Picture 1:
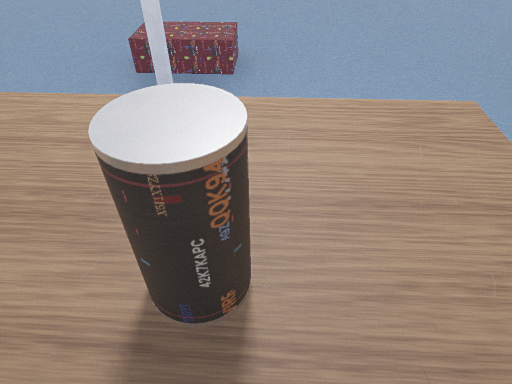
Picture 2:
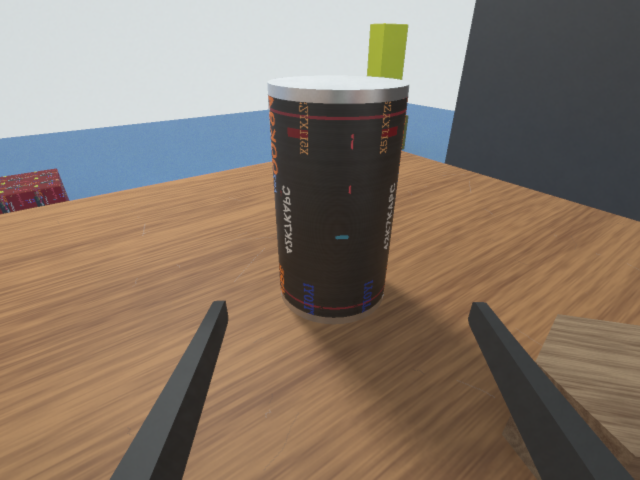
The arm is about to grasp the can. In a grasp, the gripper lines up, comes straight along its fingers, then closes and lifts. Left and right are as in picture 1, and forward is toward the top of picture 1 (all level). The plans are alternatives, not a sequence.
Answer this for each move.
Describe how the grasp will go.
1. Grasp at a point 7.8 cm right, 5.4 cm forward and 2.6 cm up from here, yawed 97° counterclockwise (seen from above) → It slips out as the fingers close.
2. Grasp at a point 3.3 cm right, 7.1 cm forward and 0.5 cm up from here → A finger hits the can on the way in.
